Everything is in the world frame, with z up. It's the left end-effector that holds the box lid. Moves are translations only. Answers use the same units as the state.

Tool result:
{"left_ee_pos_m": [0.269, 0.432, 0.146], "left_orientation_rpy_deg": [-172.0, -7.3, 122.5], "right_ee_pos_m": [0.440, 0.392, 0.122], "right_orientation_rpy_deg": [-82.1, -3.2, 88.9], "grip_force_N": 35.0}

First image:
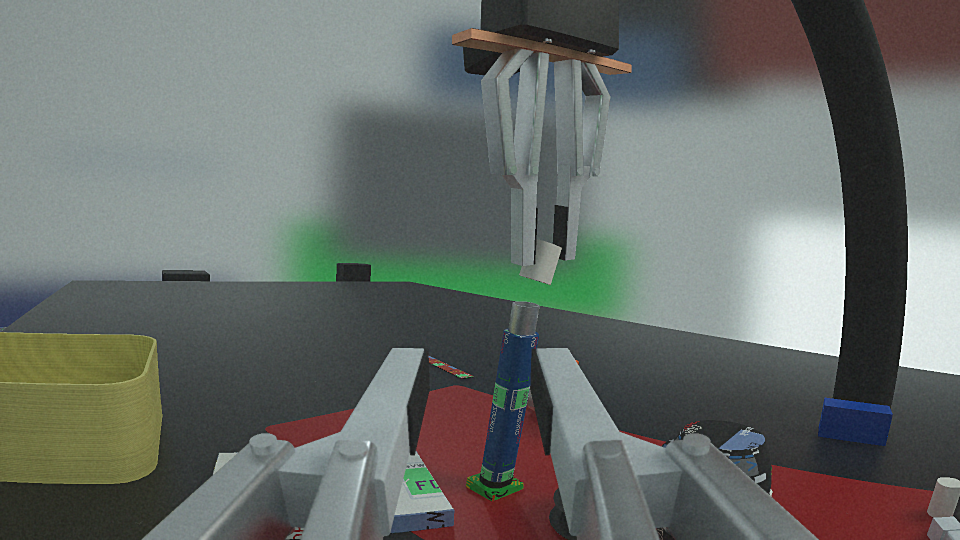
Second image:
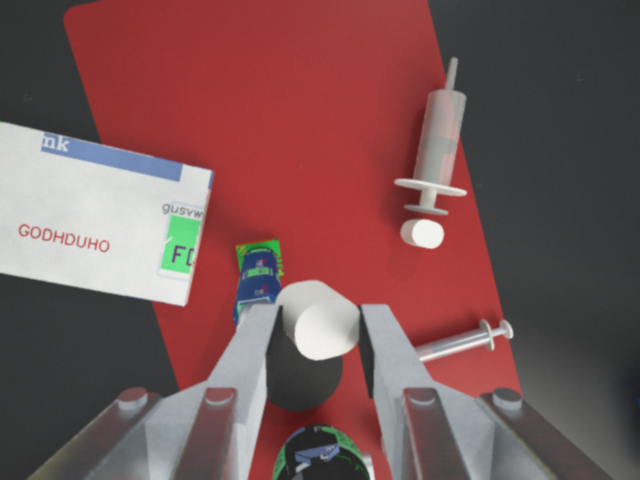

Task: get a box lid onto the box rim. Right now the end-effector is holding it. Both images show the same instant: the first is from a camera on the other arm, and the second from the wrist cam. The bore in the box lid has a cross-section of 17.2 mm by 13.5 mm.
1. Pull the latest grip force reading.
35.0 N

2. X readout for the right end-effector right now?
0.440 m

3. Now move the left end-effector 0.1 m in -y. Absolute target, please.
[0.269, 0.332, 0.146]
